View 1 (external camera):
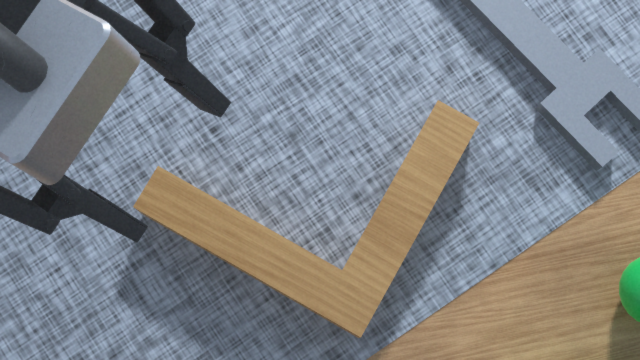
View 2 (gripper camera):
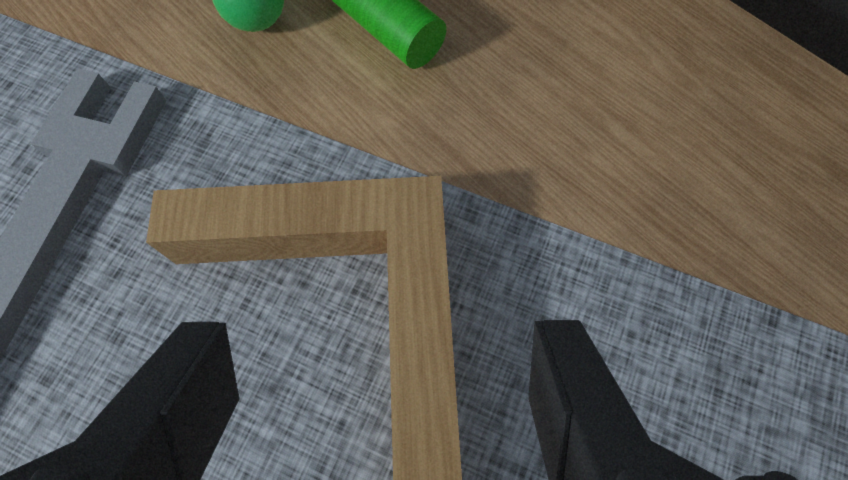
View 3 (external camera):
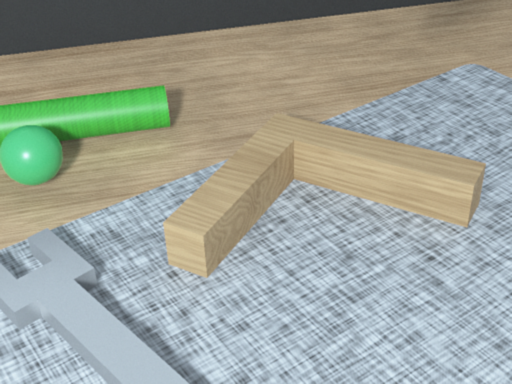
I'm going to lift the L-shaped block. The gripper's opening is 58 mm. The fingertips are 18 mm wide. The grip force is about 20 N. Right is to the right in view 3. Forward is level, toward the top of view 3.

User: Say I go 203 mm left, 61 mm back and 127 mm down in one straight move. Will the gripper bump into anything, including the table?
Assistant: No
